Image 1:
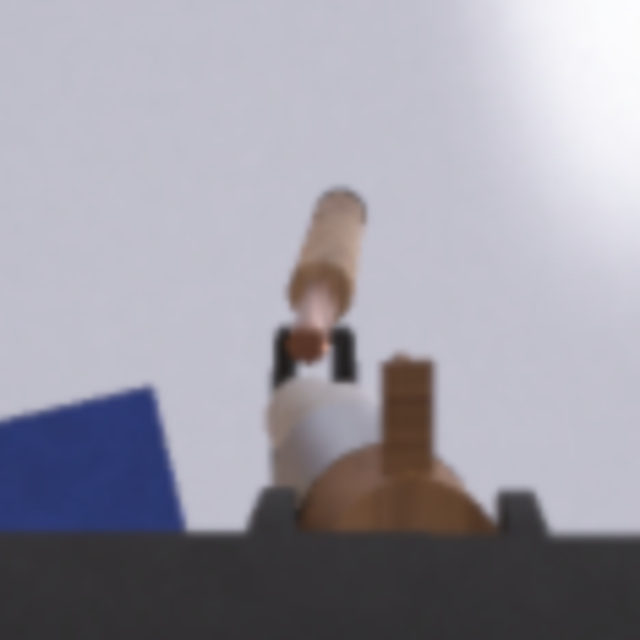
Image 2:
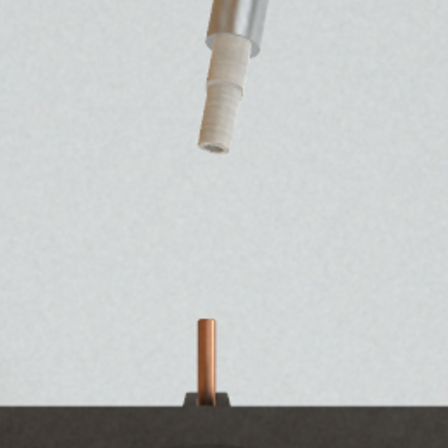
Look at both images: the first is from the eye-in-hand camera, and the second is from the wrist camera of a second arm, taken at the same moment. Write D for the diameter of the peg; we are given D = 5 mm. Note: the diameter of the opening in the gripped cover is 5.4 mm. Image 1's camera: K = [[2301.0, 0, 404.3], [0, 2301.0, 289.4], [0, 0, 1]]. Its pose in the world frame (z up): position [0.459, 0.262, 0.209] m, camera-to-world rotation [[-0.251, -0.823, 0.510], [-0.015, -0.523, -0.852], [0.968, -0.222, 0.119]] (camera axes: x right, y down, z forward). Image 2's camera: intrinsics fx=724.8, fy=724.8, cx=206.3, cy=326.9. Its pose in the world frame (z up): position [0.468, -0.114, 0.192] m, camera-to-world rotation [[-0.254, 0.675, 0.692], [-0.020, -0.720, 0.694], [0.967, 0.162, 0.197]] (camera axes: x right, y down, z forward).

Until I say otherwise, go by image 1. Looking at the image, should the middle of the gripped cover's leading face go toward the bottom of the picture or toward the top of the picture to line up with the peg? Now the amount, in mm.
0 mm

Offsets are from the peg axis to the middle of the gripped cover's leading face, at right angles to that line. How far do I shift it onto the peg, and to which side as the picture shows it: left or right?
2 mm to the left

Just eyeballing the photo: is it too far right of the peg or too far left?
It's too far right.

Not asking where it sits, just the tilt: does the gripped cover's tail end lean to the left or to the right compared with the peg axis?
right

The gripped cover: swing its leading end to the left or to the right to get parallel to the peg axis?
right

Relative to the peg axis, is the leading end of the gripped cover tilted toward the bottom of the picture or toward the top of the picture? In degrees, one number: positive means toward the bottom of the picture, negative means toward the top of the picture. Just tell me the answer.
-0.7
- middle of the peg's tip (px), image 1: (308, 345)
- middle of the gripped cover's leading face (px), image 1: (308, 418)
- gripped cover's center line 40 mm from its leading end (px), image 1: (373, 514)
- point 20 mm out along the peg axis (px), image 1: (300, 374)
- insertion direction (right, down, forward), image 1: [0.00, -0.14, 0.99]
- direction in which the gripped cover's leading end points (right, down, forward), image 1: [-0.18, -0.15, 0.97]
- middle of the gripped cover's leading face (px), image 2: (213, 148)
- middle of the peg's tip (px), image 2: (206, 319)
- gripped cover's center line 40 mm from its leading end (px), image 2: (239, 7)
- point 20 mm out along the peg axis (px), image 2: (206, 244)
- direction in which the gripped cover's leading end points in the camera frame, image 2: [-0.18, 0.98, -0.07]
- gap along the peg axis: 46 mm
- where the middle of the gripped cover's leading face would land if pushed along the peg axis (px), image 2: (213, 319)
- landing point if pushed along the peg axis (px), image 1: (323, 345)

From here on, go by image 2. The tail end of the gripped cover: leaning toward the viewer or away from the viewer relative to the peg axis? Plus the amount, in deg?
toward, 0.6 deg

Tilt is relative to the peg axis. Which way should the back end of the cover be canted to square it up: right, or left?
It should be canted left.
